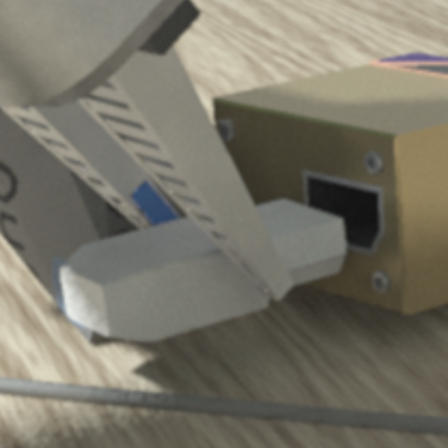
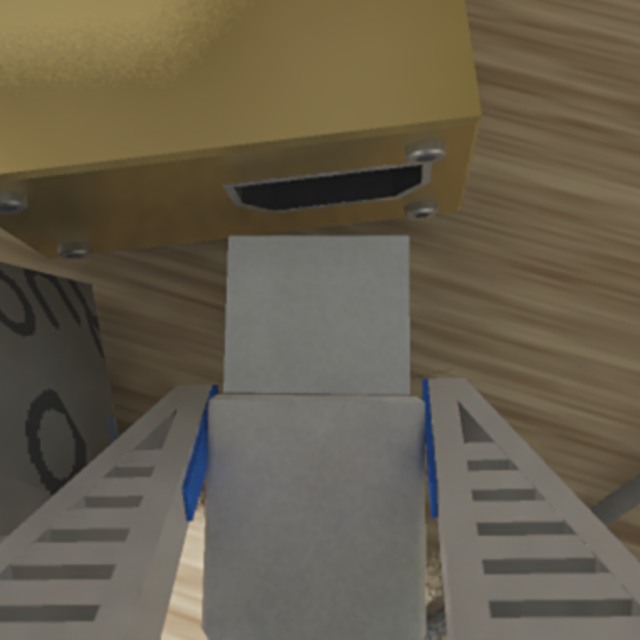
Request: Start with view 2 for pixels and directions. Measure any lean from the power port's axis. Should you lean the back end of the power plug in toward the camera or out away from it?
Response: toward

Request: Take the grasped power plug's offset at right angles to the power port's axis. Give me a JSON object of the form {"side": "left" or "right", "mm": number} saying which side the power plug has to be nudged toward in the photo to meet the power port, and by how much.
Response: {"side": "right", "mm": 2}

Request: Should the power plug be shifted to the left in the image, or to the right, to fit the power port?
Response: It should be shifted to the right.

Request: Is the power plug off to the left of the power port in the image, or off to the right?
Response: It's off to the left.

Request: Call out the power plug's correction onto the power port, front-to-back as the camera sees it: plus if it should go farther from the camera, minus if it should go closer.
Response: -4 mm

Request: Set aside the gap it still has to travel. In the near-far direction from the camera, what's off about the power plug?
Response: It's too far from the camera.

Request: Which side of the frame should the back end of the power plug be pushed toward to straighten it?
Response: Right

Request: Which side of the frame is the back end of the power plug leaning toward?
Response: Left
